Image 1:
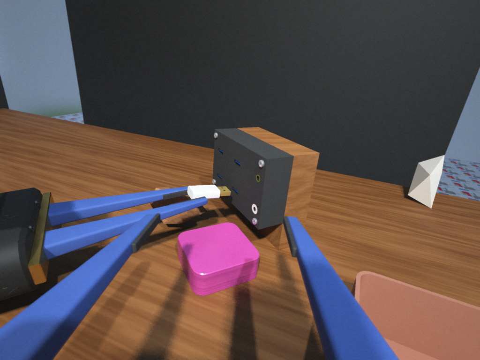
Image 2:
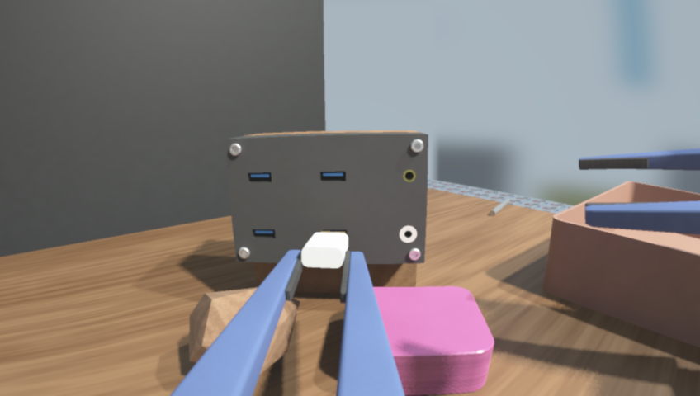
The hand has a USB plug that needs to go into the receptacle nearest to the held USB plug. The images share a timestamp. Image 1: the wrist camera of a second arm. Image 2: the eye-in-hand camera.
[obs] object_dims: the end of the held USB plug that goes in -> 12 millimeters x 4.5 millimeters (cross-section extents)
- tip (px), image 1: [228, 190]
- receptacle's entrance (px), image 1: [234, 191]
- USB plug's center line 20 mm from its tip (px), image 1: [209, 191]
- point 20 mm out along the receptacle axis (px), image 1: [216, 194]
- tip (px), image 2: [333, 236]
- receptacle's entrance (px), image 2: [334, 234]
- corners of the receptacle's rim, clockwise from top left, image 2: [322, 229], [346, 229], [347, 239], [322, 239]
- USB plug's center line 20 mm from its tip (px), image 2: [328, 245]
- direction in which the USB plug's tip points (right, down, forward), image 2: [0.07, -0.10, 0.99]
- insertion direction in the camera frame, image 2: [0.05, -0.22, 0.97]
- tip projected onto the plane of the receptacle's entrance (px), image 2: [334, 231]
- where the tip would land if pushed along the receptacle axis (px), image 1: [235, 189]
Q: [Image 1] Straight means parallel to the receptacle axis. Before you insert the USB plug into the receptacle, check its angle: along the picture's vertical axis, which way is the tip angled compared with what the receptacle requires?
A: Down
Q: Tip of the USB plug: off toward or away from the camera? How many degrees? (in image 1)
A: Away, 3°
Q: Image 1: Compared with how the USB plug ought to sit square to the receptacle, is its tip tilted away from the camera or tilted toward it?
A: Away from the camera
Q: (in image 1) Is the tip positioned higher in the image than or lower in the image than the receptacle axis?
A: higher
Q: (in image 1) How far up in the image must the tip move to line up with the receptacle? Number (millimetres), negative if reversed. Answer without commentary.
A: -2
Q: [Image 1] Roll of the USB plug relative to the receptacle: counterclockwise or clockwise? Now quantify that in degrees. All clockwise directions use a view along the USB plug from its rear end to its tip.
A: clockwise, 1 degree
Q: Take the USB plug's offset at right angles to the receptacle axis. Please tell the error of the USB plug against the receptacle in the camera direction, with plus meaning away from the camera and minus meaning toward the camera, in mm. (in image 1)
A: -1 mm
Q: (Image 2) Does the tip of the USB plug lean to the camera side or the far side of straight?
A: It leans to the far side, by 6°.
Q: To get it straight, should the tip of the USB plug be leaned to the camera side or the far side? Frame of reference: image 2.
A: Lean it 6° to the camera side.
